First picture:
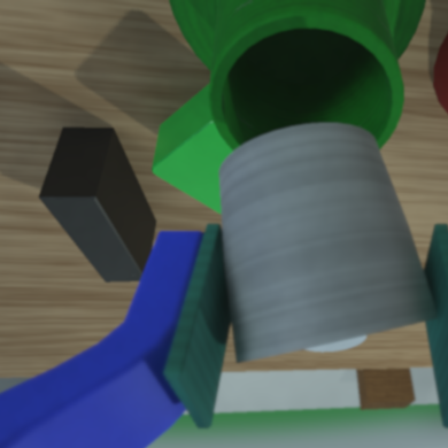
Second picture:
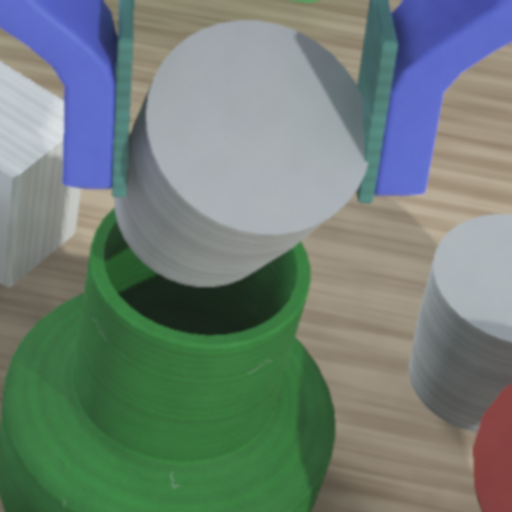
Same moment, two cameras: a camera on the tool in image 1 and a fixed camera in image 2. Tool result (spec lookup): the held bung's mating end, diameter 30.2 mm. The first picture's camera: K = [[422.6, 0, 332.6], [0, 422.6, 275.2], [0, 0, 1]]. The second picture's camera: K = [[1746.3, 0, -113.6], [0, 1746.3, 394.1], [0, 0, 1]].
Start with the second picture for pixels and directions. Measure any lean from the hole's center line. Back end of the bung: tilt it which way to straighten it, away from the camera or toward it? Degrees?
Away from the camera, 20°
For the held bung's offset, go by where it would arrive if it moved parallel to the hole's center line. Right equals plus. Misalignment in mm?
-2 mm
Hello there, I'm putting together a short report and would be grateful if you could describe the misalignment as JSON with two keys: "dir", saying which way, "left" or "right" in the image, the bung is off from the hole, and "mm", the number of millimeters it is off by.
{"dir": "left", "mm": 2}
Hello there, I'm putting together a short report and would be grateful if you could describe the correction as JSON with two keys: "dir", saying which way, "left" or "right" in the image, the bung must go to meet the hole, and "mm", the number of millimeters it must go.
{"dir": "right", "mm": 2}
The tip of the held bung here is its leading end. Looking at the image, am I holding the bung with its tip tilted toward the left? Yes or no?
Yes
